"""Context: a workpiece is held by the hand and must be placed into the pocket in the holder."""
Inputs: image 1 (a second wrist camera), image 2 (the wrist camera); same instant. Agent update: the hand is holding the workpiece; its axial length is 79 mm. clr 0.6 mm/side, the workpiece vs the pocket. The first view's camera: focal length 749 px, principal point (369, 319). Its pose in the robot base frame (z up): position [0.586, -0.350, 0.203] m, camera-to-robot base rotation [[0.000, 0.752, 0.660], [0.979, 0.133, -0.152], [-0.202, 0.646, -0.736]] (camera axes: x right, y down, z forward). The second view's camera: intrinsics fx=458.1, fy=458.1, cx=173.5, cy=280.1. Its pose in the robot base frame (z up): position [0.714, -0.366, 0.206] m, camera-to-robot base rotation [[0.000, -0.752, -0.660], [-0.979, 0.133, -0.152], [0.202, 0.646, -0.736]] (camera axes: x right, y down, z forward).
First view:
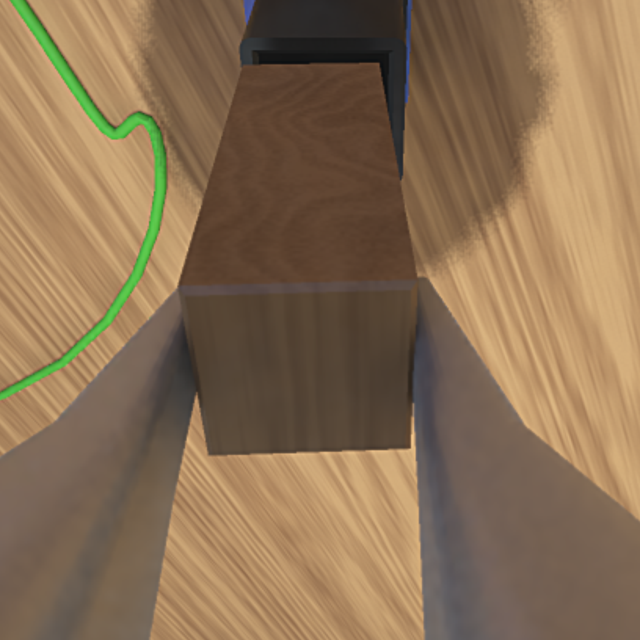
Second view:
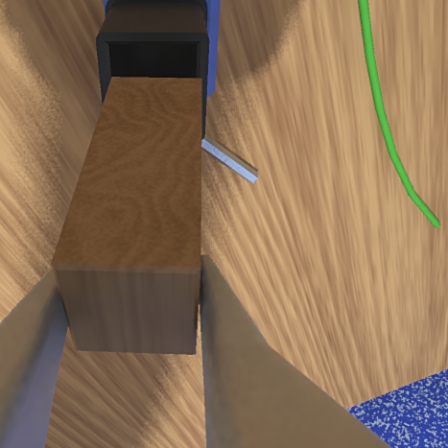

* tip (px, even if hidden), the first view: (314, 127)
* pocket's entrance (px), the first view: (325, 116)
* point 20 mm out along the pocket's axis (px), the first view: (321, 162)
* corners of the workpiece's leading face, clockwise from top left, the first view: (247, 67), (374, 65), (374, 181), (258, 184)
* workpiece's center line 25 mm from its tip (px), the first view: (312, 181)
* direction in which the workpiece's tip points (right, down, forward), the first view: [-0.04, -0.59, 0.81]
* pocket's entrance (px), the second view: (153, 91)
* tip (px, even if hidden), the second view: (158, 118)
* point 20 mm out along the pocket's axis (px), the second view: (151, 114)
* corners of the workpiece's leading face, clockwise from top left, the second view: (115, 78), (199, 79), (196, 154), (122, 153)
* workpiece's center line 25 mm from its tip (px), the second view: (151, 163)
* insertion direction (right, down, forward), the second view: [0.00, -0.66, 0.75]
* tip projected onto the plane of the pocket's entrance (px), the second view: (159, 103)
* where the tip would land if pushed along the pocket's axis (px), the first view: (317, 99)
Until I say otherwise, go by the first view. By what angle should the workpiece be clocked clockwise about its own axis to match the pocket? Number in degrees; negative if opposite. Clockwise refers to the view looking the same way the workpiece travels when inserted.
0
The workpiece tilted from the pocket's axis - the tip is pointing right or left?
left
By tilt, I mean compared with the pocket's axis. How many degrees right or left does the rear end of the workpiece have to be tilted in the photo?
2° left.
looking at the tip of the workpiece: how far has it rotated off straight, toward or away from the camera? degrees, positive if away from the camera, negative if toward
+6°
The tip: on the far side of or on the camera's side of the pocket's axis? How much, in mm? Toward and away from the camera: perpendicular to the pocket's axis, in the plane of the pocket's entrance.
3.8 mm to the camera's side
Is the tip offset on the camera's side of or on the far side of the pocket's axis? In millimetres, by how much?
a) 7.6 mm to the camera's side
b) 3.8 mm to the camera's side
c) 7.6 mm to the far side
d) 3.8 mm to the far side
b
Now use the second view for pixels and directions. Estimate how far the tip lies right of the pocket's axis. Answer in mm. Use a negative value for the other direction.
2.0
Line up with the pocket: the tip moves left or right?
left
